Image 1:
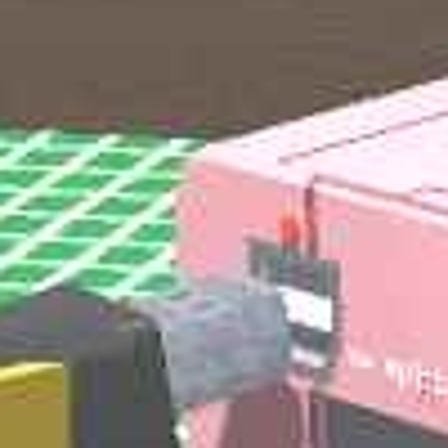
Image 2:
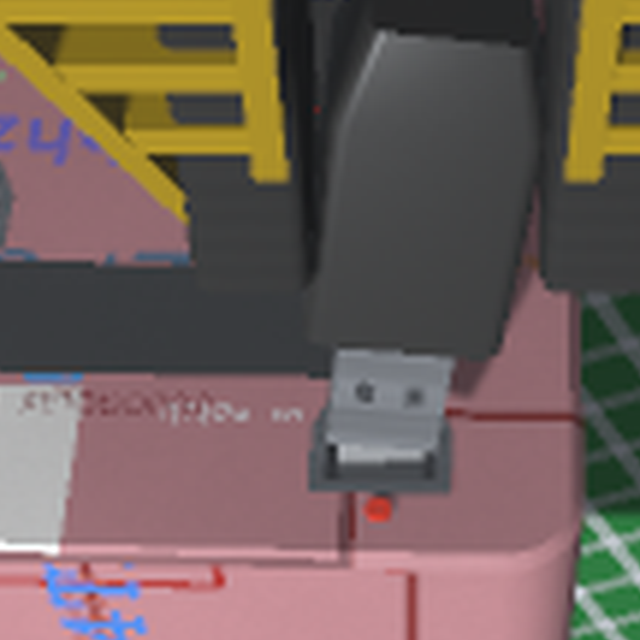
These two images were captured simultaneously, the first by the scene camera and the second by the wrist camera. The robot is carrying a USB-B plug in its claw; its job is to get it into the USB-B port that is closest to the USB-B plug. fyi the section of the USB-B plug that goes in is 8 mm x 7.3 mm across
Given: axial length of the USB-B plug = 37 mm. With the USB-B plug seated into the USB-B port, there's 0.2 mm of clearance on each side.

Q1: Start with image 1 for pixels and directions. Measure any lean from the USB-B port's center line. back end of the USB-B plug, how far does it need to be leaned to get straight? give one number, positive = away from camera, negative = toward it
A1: -9°

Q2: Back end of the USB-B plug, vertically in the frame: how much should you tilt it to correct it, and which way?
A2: 4°, up

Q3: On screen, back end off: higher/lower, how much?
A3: Lower, 4°
